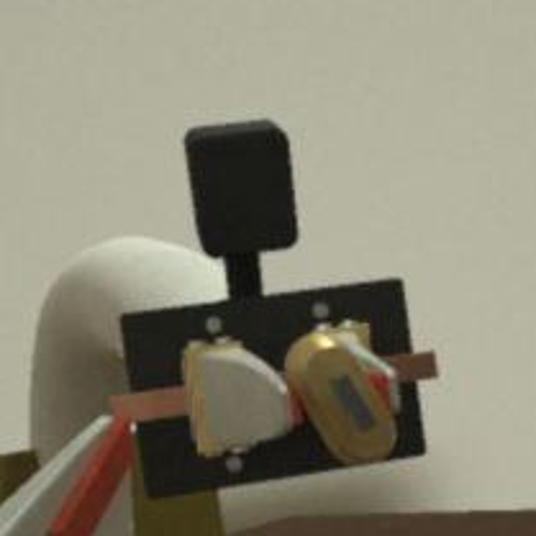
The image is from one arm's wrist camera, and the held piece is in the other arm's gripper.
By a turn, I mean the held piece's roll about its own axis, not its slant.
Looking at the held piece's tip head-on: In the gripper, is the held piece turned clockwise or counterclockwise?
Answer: counterclockwise
